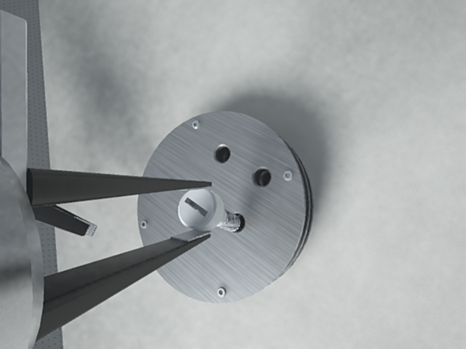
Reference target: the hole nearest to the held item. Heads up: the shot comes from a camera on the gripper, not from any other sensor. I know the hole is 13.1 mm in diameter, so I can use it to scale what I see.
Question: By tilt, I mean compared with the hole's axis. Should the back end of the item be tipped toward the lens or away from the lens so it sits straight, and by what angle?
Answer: Away from the lens, 4.8°

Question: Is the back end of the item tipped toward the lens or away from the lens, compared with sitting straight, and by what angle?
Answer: Toward the lens, 4.8°

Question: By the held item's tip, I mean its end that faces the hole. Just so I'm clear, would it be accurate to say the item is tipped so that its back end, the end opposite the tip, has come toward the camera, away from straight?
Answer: Yes

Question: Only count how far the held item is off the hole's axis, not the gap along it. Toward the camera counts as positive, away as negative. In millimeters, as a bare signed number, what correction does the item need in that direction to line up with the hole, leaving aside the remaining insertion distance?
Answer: -2.2

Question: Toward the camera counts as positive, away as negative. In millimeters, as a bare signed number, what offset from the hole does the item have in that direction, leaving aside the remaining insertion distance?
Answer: 2.2

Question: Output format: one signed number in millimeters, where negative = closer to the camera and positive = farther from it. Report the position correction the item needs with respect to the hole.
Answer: 2.2

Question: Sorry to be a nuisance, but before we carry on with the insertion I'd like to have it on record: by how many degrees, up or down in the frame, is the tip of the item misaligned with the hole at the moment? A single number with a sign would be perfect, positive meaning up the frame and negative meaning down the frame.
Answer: -10.4°

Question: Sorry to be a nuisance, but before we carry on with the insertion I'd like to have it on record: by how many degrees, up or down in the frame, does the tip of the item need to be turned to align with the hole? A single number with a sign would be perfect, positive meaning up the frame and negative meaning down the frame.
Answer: +10.4°
